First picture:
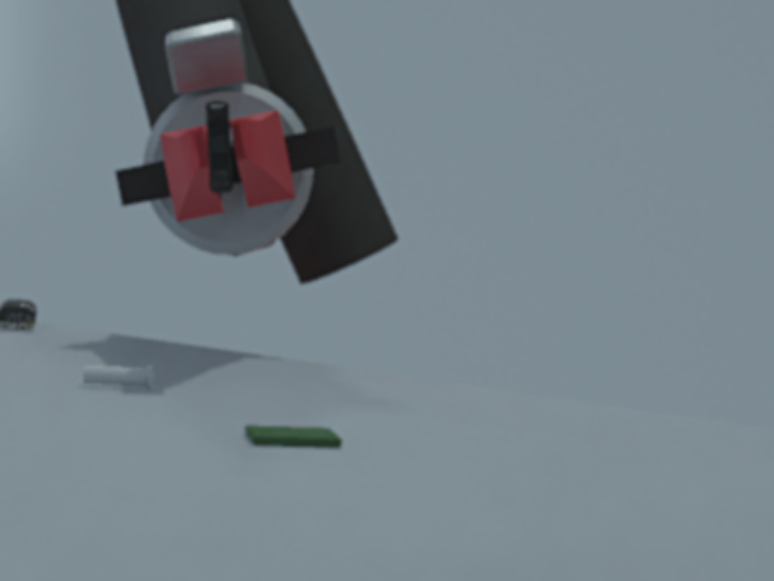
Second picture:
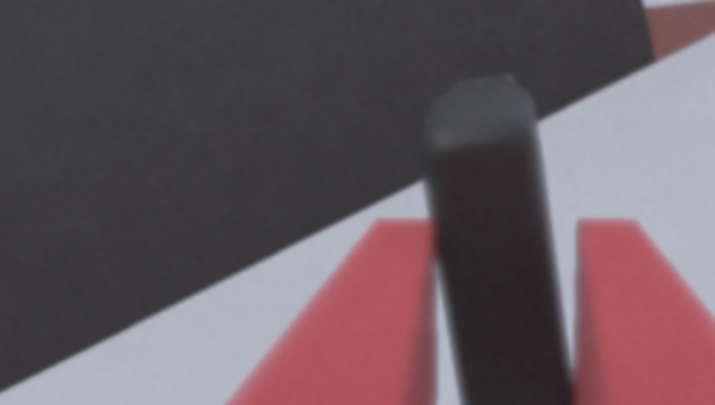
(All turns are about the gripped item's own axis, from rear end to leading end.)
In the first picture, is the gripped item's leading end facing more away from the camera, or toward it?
Toward

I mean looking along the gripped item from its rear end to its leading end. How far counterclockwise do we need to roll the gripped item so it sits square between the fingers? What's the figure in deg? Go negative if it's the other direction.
-8

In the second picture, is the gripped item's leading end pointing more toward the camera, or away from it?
Away

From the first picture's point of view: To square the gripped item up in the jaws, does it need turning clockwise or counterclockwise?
Counterclockwise

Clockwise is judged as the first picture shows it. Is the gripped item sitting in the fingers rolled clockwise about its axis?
Yes
